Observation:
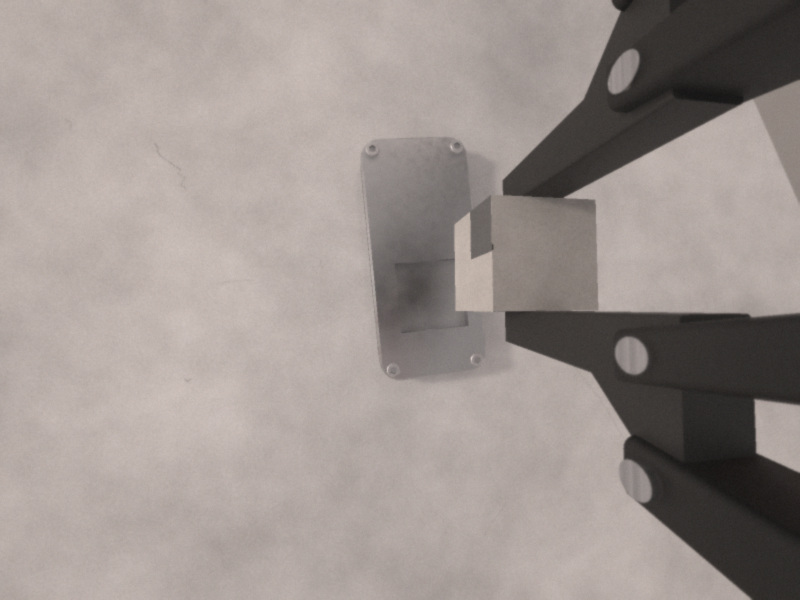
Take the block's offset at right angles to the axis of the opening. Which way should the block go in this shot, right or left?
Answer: It should go left.

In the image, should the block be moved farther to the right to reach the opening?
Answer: No

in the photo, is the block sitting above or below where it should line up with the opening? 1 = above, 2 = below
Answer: 1

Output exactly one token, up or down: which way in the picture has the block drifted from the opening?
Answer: up

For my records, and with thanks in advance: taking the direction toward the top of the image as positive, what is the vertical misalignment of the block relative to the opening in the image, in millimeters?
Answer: +7.0 mm

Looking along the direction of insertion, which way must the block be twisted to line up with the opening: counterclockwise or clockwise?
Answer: counterclockwise

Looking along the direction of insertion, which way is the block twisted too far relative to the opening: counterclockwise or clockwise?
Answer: clockwise
